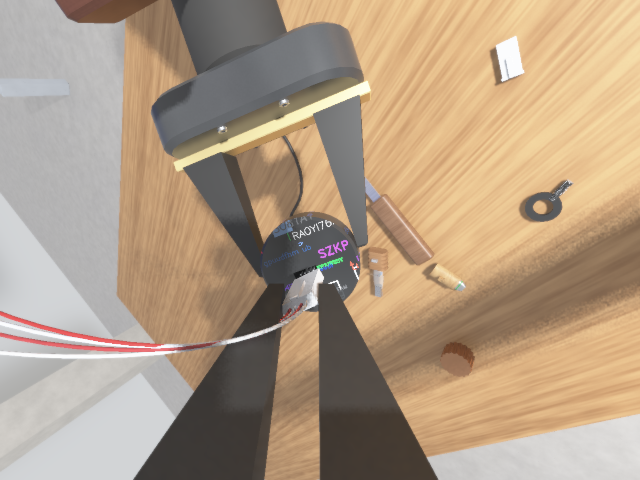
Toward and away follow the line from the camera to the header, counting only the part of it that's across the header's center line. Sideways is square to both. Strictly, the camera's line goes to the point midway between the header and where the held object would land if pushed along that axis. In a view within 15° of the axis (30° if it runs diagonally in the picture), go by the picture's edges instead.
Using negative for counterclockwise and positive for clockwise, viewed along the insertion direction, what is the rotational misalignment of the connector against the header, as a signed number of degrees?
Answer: -6°
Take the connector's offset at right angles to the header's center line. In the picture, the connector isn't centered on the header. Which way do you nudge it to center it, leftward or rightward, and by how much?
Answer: Leftward, 2 mm
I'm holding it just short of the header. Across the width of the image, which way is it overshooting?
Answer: To the right.
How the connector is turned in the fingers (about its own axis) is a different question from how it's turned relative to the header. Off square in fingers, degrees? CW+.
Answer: -29°
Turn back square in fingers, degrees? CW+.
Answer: +29°
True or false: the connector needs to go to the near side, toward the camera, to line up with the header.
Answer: False
